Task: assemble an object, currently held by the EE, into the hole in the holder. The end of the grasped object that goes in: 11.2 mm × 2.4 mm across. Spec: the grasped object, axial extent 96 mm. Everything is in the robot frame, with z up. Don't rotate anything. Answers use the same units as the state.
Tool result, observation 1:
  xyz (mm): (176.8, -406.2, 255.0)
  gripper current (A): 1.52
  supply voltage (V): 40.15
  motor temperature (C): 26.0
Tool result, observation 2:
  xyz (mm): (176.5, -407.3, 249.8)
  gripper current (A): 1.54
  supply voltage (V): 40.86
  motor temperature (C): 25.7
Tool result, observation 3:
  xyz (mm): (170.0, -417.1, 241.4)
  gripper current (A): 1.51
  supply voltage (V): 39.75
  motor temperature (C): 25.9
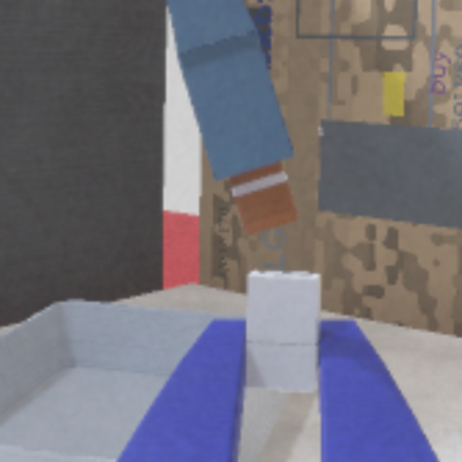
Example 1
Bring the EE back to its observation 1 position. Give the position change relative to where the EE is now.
(6.8, 10.9, 13.6)
